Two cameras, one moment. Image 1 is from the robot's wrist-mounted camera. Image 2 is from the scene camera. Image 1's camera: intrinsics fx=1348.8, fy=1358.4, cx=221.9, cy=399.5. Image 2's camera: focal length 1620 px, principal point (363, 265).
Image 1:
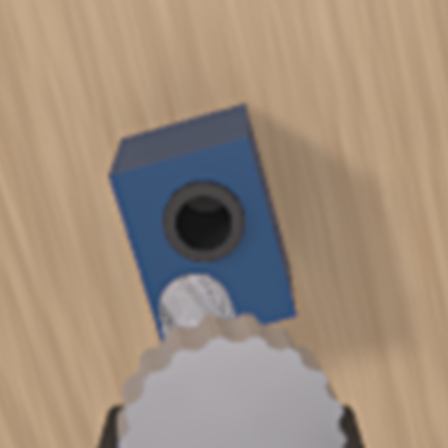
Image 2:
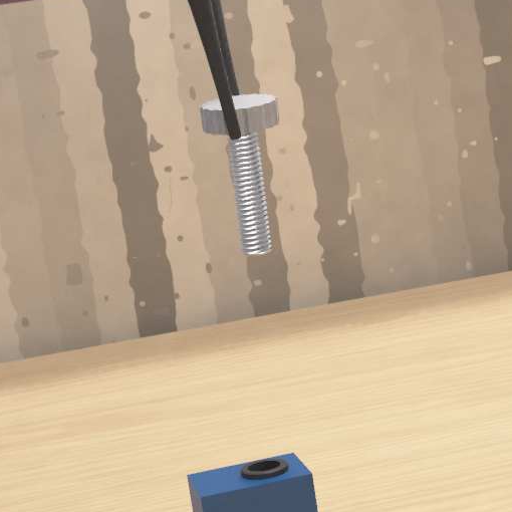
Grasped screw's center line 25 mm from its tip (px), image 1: (208, 357)
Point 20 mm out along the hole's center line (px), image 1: (201, 249)
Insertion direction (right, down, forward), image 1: [0.00, -0.39, 0.92]
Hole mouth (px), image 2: (264, 465)
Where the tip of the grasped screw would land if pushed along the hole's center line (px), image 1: (203, 181)
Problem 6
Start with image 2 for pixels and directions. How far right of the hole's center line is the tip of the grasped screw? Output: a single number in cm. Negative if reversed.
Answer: +1.0
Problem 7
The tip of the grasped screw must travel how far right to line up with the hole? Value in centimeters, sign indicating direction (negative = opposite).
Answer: -1.0
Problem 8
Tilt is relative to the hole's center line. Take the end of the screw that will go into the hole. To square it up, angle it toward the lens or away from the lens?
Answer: Toward the lens
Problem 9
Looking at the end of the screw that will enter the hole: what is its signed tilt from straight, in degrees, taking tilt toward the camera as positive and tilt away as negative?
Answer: -7°
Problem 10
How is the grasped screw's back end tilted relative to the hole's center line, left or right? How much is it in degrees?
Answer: 1 deg right
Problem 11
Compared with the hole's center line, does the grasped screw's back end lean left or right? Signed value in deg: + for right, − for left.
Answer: +1
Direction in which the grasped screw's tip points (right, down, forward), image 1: [-0.11, -0.36, 0.93]
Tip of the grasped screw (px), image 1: (194, 307)
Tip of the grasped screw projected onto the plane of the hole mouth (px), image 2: (288, 462)
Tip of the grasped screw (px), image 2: (256, 251)
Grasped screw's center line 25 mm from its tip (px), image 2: (249, 188)
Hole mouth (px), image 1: (203, 223)
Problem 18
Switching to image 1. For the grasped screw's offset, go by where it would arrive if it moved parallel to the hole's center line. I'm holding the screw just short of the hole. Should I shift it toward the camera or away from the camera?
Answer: I should shift it away from the camera.
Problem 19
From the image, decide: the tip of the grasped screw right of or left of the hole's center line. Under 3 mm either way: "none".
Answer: none
